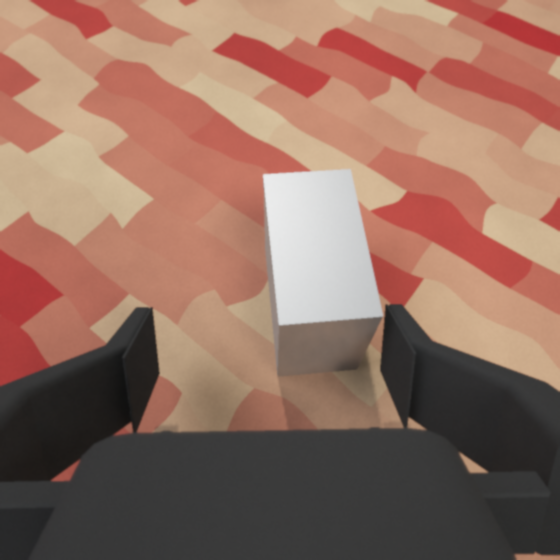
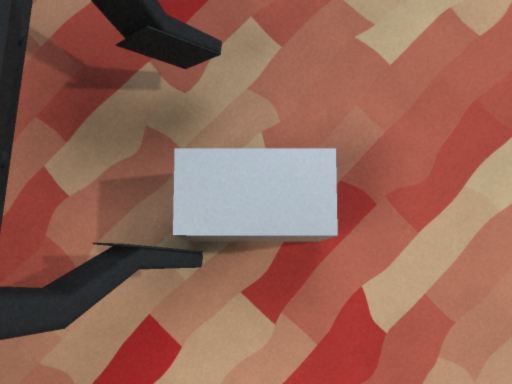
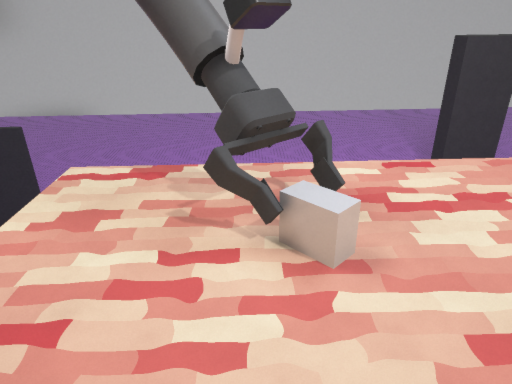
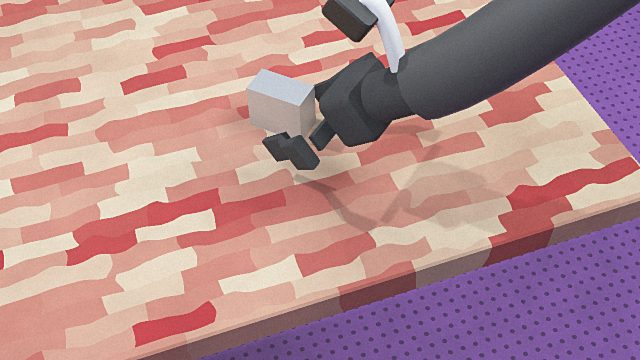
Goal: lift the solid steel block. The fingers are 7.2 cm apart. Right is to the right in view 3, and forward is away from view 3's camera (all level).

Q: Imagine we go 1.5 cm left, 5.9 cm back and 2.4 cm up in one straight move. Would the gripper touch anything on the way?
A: Yes
